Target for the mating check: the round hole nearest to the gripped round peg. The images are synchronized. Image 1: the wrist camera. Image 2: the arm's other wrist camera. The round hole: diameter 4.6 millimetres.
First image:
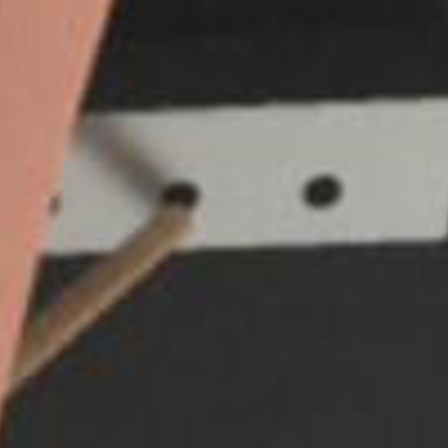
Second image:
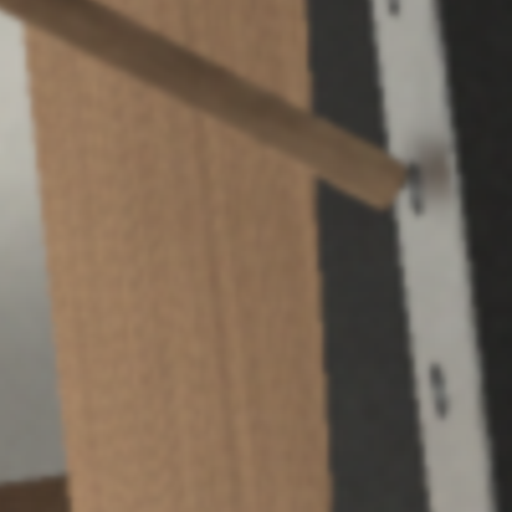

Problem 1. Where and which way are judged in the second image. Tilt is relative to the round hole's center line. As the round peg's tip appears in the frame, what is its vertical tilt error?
Tip tilted down
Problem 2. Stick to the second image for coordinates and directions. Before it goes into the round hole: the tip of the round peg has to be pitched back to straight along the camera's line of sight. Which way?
Toward the lens
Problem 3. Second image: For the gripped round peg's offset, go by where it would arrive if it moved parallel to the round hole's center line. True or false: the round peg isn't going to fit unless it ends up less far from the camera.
True
